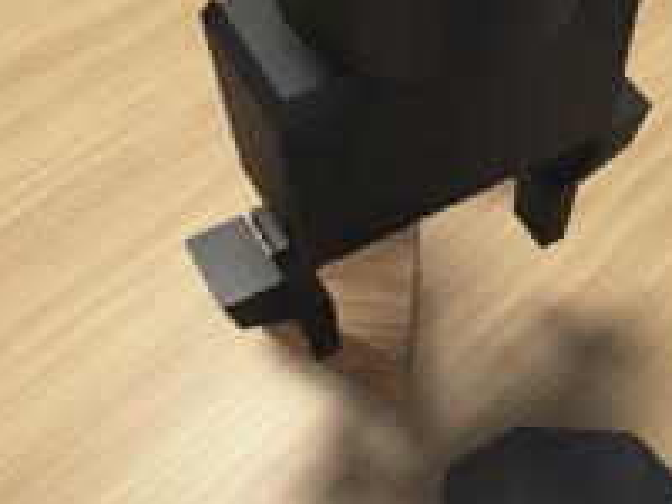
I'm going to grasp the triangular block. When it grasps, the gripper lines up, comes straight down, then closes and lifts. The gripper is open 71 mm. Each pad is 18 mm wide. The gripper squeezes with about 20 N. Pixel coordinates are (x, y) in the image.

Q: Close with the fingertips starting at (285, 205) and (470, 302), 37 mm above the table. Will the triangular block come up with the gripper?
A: No
